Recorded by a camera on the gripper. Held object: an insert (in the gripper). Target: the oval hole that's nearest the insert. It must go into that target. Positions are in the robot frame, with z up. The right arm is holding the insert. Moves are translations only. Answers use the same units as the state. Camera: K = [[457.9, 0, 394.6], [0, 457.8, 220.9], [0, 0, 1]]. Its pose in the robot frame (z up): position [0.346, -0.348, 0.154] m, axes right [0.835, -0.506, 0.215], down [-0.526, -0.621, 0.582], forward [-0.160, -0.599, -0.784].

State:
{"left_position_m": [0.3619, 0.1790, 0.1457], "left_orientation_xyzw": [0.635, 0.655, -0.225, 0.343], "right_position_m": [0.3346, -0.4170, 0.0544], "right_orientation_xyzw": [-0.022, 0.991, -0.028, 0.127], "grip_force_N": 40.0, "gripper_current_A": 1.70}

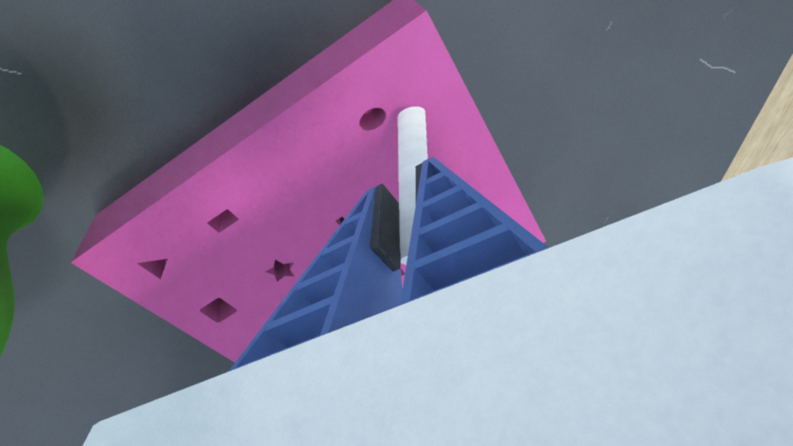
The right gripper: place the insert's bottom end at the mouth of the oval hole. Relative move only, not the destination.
[-0.0105, 0.0025, -0.0066]
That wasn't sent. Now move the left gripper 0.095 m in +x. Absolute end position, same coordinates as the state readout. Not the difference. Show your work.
Now at [0.3619, 0.1790, 0.1457]
Move by [0.0950, 0.0000, 0.0000]
x: 0.3619 + 0.0950 = 0.4569
y: 0.1790 + 0.0000 = 0.1790
z: 0.1457 + 0.0000 = 0.1457
=> [0.4569, 0.1790, 0.1457]
